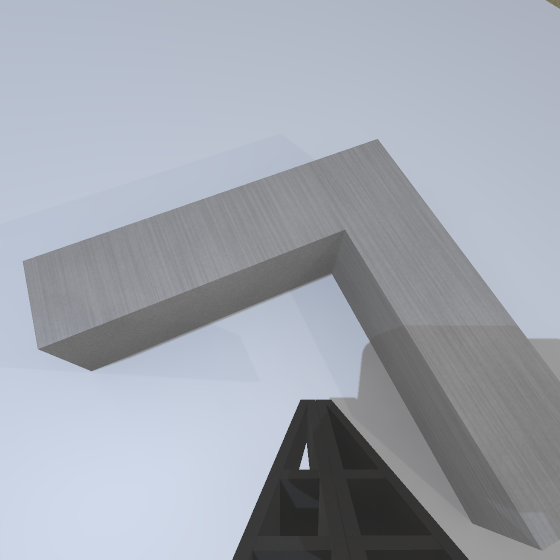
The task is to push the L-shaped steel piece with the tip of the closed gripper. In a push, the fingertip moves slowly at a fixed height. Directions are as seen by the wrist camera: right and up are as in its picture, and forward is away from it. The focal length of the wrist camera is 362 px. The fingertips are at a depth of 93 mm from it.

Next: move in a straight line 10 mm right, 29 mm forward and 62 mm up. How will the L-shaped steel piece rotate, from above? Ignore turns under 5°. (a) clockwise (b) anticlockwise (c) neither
c

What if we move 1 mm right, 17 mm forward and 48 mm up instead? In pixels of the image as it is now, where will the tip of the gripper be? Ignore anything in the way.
(314, 237)
